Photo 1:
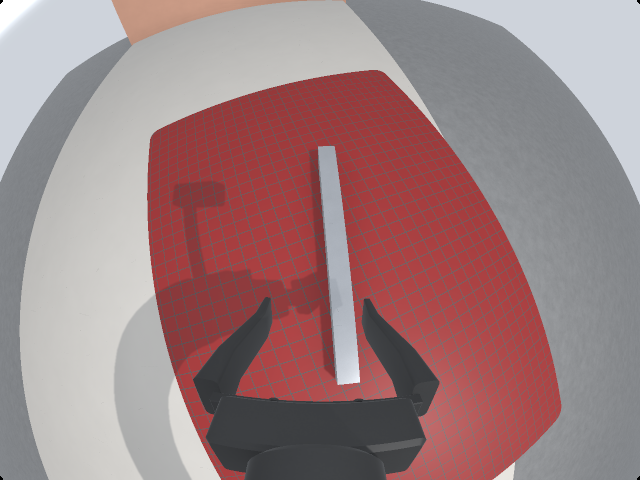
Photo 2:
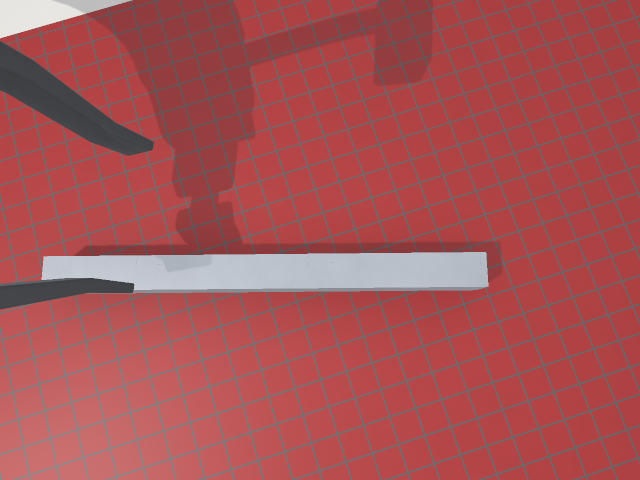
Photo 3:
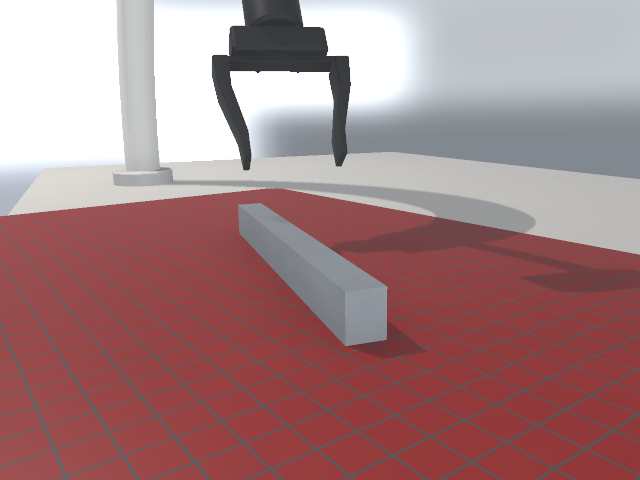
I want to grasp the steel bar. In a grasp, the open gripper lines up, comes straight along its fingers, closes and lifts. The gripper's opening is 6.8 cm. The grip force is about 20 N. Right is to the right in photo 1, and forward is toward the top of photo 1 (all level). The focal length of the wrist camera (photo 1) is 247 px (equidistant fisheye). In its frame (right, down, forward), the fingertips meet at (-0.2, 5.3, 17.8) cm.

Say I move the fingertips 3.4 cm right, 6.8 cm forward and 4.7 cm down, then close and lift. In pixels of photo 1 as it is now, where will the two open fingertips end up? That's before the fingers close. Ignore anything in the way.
(317, 245) and (383, 246)

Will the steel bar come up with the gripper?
Yes.
